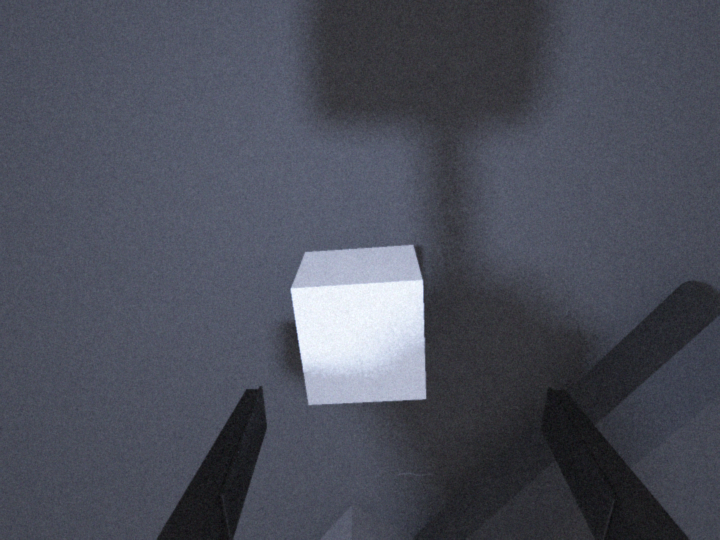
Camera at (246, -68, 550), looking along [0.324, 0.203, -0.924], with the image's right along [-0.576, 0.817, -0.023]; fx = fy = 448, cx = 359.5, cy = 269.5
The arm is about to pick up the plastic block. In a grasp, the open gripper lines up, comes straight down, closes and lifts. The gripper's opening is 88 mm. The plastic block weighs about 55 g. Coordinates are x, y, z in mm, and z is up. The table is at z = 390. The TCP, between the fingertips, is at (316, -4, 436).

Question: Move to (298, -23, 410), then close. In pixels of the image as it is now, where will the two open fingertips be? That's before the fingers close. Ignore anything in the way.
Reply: (260, 297) and (515, 297)

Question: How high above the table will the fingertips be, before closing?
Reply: 20 mm

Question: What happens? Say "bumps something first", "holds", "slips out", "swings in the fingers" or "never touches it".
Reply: holds
